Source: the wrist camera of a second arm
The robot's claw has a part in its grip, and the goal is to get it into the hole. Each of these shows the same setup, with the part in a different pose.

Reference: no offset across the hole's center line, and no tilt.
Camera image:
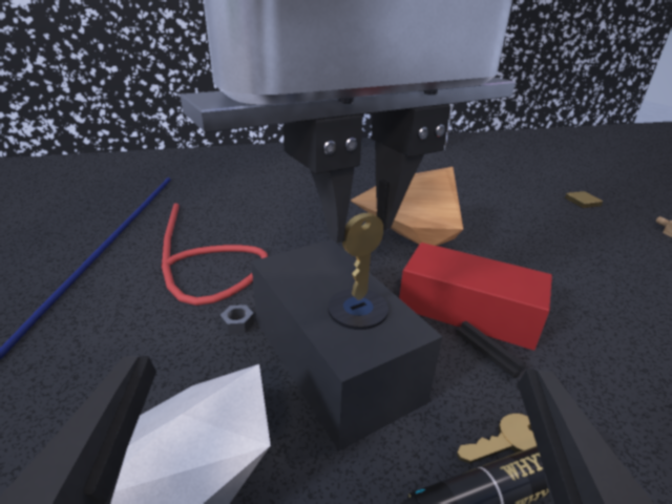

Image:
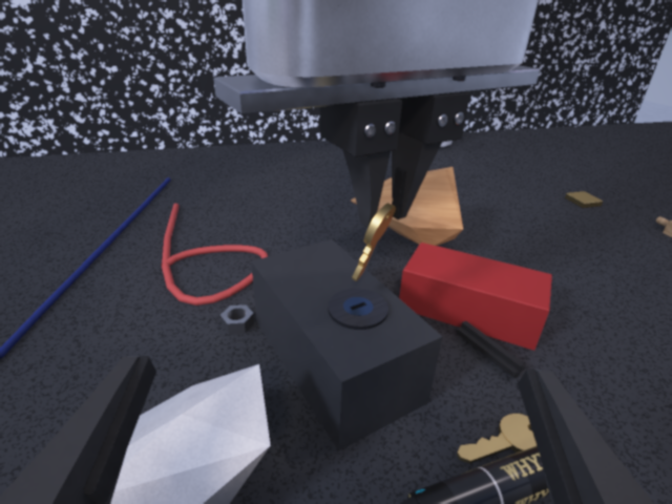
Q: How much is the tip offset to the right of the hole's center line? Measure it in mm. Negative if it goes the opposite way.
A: -2
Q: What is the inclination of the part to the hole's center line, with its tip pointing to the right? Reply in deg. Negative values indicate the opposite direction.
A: -15
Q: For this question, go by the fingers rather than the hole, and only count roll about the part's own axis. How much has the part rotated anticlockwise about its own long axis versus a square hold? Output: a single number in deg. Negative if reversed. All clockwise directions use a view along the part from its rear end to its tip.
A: 28
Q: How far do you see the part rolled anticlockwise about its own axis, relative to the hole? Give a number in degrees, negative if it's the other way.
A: 29

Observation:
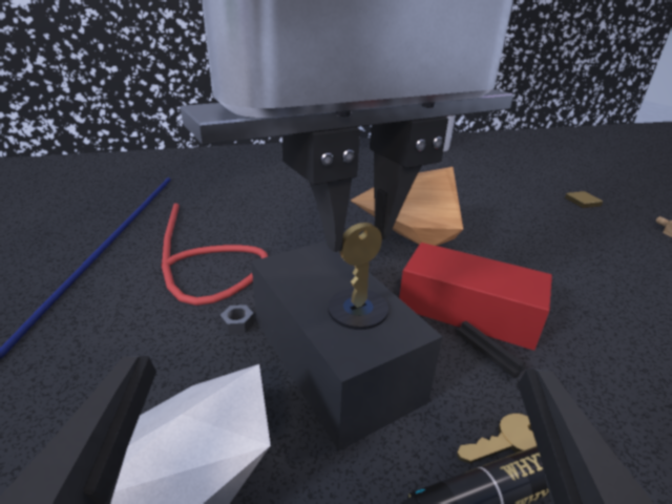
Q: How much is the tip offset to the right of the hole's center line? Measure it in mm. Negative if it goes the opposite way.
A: 0
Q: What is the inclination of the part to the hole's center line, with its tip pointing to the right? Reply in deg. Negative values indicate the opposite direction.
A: 1
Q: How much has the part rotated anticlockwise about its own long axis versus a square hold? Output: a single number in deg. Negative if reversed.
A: -3
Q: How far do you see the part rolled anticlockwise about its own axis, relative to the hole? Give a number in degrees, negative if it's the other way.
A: -4

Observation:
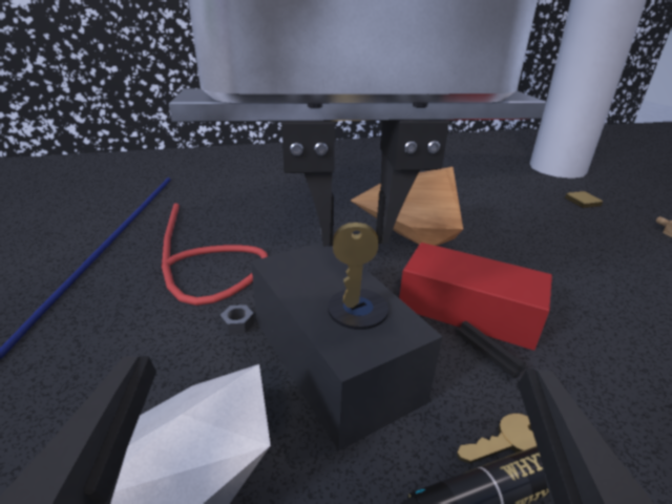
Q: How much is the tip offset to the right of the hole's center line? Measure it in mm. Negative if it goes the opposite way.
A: -4
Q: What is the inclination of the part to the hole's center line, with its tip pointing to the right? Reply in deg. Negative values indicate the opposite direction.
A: -1
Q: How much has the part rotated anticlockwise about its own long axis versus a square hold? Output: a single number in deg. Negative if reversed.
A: -7
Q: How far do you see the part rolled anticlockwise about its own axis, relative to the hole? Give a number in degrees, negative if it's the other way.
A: -30

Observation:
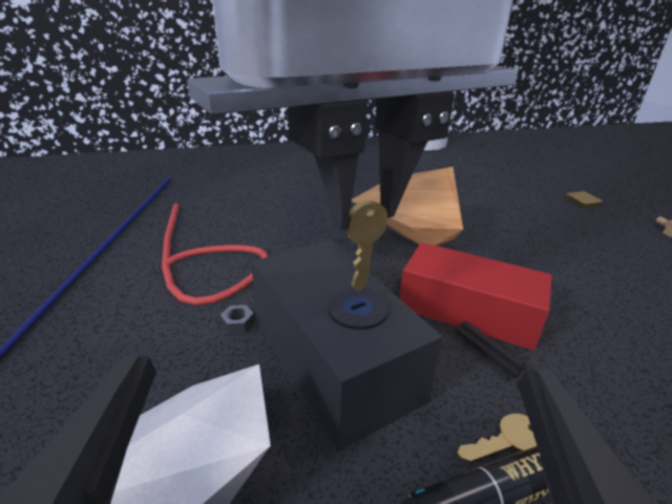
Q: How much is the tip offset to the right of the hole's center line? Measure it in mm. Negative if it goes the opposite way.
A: -1
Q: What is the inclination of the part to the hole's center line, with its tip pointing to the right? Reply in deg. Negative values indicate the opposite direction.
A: -3
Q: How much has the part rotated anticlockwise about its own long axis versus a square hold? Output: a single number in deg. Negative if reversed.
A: -3
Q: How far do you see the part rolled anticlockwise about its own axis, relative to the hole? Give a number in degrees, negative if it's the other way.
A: -3

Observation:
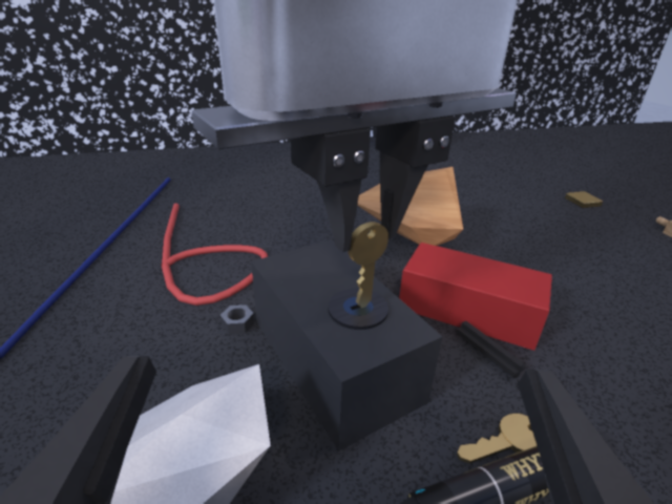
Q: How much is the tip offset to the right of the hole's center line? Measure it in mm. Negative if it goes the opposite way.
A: 2
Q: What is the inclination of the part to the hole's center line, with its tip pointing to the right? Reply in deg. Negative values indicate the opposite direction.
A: -1
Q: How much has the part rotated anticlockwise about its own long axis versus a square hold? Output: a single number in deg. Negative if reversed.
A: 0
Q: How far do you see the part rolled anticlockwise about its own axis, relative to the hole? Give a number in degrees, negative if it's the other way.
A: 1

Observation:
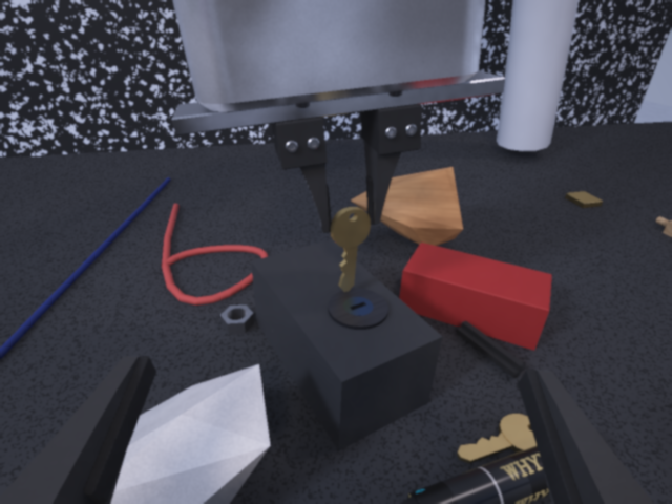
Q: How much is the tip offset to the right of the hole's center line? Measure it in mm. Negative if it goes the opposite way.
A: -6
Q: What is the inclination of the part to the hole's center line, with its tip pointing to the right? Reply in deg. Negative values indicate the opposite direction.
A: -2
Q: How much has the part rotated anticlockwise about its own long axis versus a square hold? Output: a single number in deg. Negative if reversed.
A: 12
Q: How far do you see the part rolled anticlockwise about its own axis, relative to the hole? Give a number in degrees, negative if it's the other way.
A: -6

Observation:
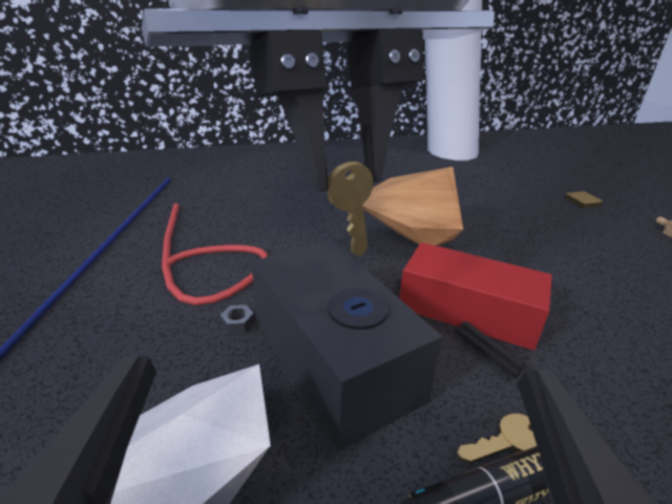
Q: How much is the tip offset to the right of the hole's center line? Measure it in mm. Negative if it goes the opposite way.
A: -1
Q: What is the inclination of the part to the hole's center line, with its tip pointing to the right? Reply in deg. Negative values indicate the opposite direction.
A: 9
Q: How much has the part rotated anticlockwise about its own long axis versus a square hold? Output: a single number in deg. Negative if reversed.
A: 0
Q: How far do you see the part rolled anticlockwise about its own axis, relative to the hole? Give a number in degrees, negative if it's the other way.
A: -5
